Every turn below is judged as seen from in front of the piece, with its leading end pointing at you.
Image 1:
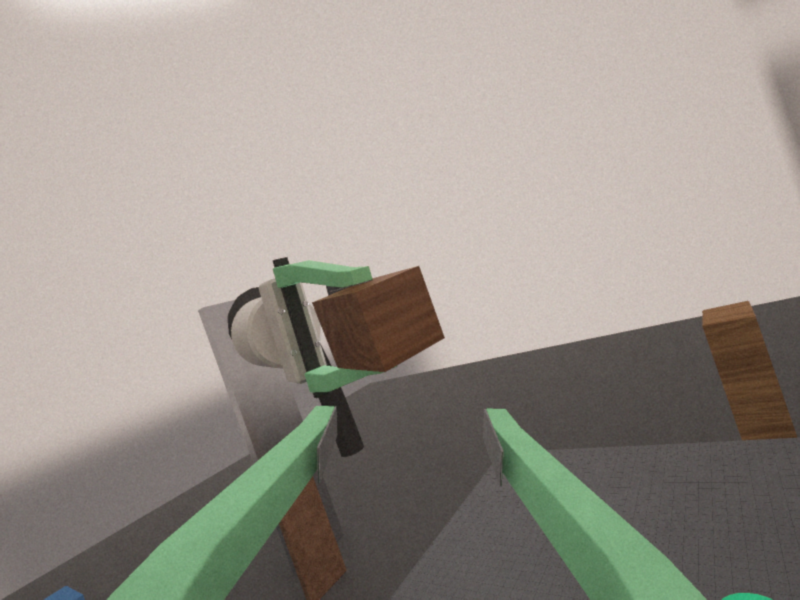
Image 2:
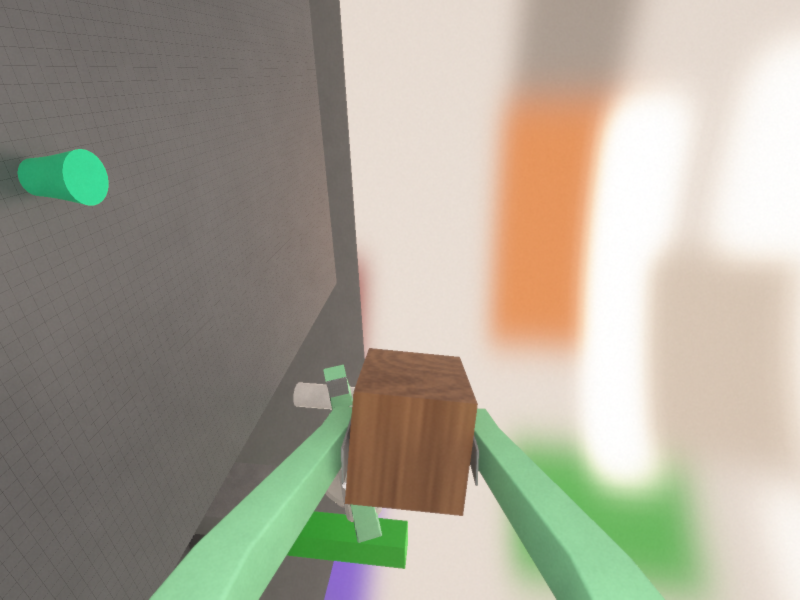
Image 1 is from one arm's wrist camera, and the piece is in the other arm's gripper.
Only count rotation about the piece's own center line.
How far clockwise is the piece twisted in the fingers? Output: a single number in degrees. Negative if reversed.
-5
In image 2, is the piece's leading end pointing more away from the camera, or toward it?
Away
